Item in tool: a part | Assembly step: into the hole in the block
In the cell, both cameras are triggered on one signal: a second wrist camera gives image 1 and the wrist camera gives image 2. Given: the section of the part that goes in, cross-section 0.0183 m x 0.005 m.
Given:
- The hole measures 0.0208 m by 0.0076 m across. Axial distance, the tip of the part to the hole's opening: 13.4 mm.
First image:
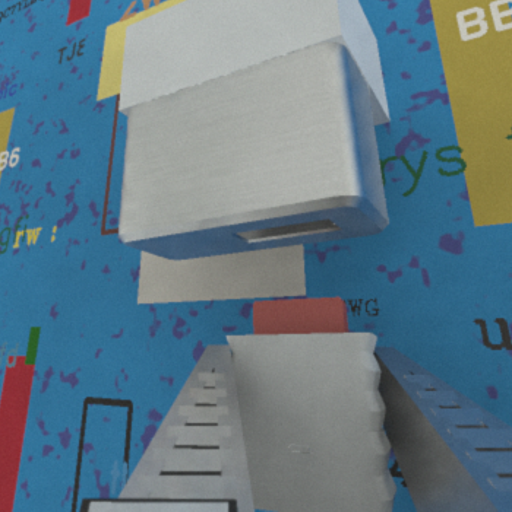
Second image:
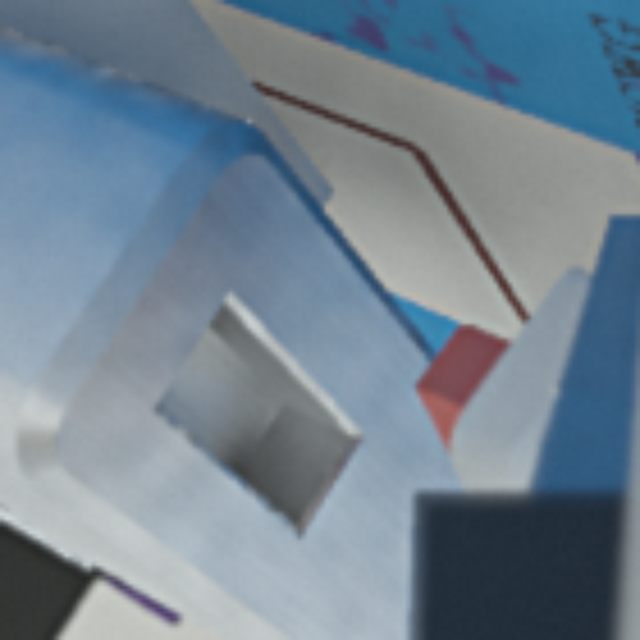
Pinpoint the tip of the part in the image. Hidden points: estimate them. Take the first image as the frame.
(298, 300)
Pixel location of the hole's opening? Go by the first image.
(284, 231)
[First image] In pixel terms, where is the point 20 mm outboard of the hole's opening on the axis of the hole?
(291, 332)
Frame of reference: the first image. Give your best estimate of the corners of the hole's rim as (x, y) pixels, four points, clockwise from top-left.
(232, 234), (327, 220), (339, 229), (248, 242)
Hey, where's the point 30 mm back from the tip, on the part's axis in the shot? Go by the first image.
(310, 470)
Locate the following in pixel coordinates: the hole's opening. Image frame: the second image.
(267, 424)
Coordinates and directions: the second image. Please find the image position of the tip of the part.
(474, 431)
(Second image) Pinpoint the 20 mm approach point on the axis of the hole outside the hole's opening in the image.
(515, 546)
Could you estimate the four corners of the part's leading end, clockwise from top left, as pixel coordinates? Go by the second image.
(459, 324), (526, 471), (487, 528), (413, 386)
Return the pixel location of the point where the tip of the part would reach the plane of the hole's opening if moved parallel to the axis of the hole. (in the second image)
(312, 356)
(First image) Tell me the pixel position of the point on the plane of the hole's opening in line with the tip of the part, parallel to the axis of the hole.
(294, 237)
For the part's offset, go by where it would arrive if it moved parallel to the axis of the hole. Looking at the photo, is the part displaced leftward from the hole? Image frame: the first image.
No
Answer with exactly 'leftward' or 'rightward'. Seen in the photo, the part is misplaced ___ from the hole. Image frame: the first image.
rightward
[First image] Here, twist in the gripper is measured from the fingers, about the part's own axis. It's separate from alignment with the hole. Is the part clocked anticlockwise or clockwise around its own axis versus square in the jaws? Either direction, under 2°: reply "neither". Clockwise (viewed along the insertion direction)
anticlockwise
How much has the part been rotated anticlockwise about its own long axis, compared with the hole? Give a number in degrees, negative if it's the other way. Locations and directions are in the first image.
-8
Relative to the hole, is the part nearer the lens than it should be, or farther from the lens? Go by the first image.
Farther
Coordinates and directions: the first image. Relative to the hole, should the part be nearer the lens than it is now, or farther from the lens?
Nearer
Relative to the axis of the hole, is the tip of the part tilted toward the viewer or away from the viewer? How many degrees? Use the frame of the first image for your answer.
0°
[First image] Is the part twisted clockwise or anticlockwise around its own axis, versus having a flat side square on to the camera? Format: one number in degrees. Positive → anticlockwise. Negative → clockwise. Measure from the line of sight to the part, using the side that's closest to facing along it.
+13
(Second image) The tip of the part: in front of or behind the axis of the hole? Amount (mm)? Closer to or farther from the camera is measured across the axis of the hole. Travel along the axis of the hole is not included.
behind, 1 mm
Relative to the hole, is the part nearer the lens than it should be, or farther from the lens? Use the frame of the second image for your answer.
Farther
